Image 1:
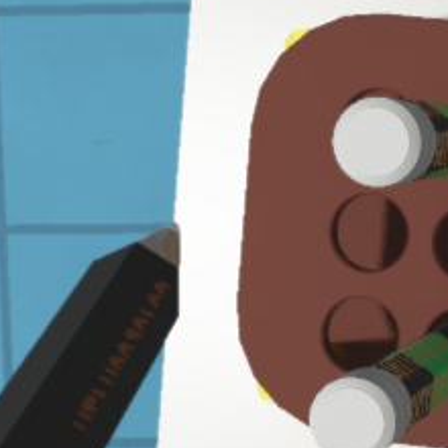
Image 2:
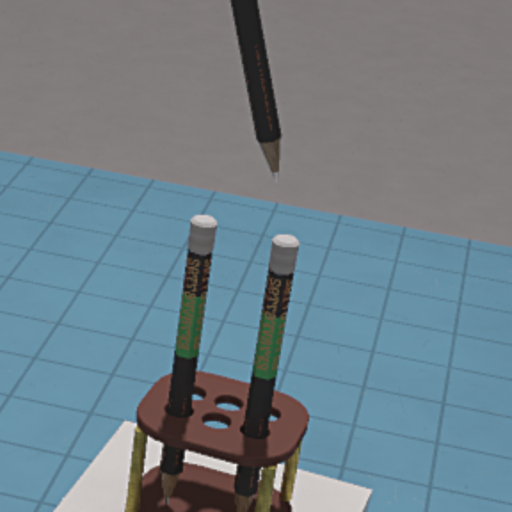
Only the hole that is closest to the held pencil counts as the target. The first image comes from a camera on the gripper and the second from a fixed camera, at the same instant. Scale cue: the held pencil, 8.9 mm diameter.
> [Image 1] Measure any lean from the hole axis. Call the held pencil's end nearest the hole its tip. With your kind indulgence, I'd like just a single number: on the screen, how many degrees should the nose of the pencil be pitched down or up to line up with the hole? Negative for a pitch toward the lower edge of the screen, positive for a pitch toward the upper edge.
-18°
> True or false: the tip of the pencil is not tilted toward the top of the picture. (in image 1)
False
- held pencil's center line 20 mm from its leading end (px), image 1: [124, 308]
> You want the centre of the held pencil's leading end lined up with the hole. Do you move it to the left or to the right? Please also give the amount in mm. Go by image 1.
1.3 mm right
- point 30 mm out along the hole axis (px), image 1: [320, 244]
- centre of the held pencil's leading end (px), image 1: [176, 226]
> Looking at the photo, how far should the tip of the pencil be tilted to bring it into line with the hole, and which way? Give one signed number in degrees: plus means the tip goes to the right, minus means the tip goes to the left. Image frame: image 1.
3°
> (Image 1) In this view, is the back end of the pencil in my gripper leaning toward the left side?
No
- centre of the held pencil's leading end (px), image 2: [277, 182]
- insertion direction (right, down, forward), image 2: [-0.10, 0.85, 0.51]
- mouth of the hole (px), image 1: [369, 233]
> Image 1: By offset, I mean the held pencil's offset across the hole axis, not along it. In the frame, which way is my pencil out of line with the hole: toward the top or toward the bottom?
top
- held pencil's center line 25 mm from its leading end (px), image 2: [264, 110]
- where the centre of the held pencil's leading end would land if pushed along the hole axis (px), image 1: [359, 198]
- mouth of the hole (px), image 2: [228, 402]
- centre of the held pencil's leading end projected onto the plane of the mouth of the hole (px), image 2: [242, 403]
